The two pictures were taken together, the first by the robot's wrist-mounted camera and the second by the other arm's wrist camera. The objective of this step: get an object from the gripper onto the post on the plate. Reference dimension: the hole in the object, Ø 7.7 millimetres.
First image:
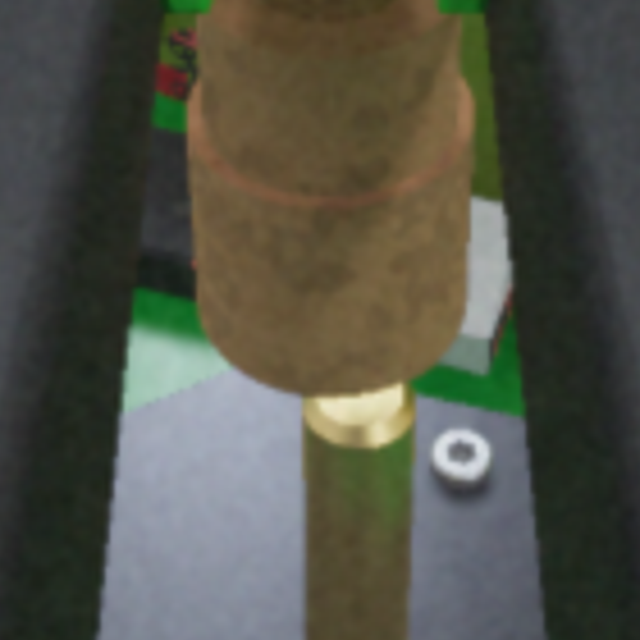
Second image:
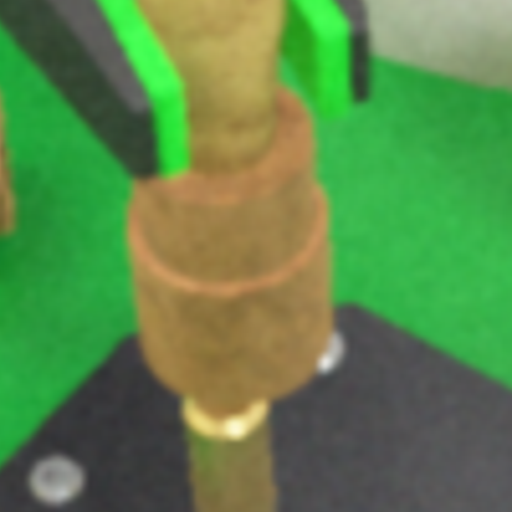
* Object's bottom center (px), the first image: (332, 298)
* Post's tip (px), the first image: (359, 392)
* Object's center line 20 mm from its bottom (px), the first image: (329, 40)
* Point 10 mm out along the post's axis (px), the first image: (361, 275)
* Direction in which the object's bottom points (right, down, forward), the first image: [0.01, 0.85, 0.52]
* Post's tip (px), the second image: (224, 397)
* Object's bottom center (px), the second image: (236, 333)
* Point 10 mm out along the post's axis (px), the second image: (217, 328)
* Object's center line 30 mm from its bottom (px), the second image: (216, 88)
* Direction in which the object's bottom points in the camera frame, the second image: [0.06, 0.61, 0.79]
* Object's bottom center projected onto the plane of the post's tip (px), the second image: (241, 389)
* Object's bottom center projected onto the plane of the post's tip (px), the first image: (332, 393)
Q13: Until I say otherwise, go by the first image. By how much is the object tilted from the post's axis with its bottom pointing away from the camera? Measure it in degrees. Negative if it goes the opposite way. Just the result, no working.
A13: 1.3
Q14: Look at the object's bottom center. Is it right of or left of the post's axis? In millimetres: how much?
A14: Left, 1.8 mm
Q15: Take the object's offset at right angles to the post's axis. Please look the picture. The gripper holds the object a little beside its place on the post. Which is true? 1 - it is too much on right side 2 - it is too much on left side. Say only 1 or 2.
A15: 2
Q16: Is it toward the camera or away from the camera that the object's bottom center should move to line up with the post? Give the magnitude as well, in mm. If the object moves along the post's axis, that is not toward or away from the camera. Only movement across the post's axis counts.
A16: Away, 0.1 mm
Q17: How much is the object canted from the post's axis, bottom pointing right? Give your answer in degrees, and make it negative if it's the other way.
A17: 0.8
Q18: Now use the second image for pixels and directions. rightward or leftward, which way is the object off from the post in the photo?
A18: rightward
